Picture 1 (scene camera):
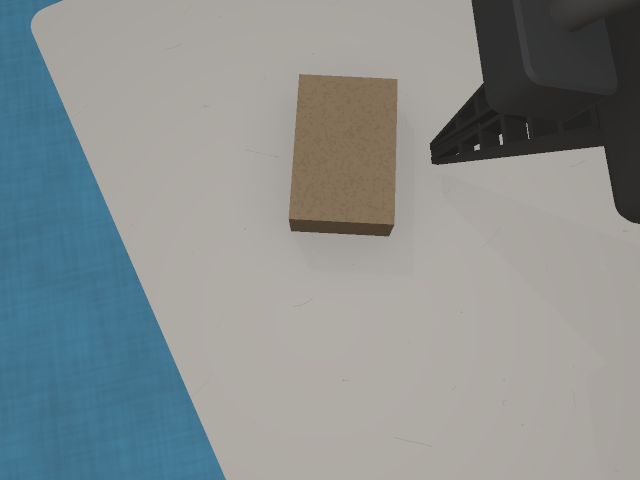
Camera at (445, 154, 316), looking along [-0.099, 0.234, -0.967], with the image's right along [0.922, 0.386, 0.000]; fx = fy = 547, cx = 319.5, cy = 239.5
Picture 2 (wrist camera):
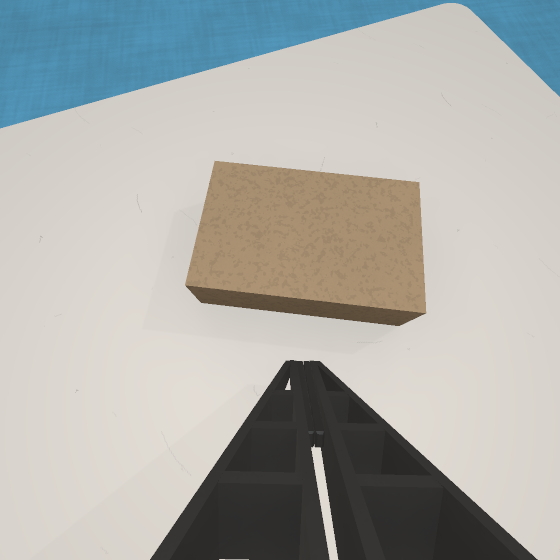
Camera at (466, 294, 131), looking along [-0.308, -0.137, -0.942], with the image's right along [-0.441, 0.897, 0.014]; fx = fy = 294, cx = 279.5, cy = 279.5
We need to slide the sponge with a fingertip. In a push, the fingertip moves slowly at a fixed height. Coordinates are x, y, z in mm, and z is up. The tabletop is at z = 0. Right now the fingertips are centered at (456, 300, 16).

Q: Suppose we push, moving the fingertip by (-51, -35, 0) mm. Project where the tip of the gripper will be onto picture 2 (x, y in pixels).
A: (279, 223)

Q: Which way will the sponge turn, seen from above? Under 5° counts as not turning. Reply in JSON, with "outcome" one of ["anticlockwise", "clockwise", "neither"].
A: {"outcome": "clockwise"}
